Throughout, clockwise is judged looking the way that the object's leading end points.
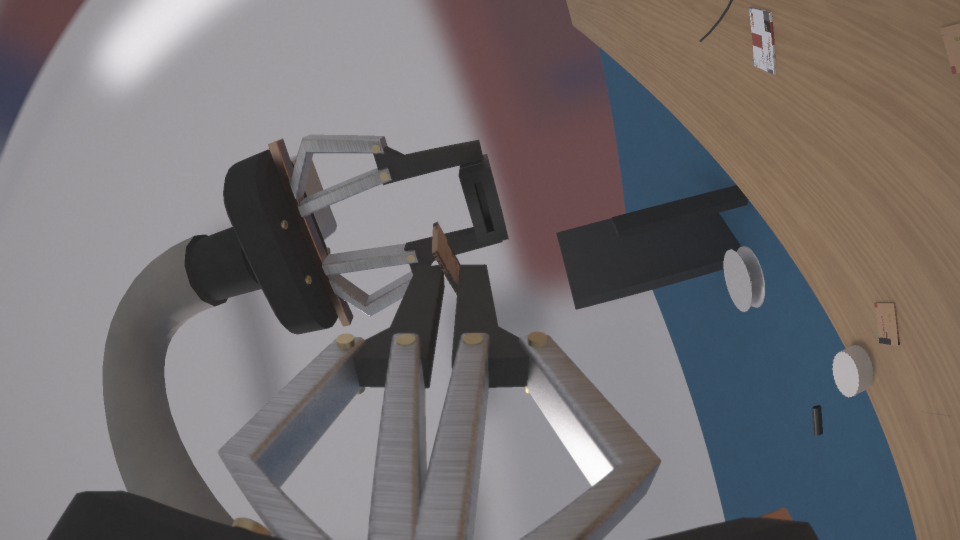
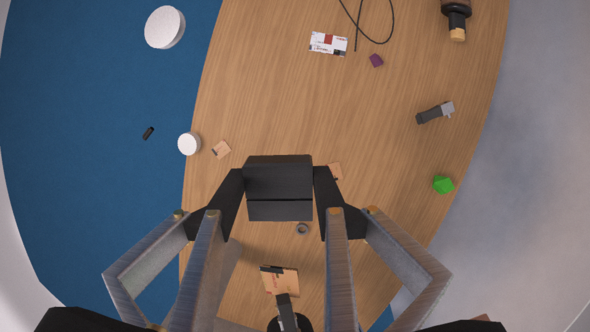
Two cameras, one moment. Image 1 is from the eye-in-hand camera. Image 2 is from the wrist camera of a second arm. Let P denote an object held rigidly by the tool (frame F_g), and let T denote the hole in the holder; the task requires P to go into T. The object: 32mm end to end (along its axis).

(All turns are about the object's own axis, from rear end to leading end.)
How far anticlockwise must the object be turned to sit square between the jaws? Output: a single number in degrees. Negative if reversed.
-24
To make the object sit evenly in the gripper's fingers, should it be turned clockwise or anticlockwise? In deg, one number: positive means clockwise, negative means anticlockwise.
24
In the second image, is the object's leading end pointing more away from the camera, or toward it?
Toward
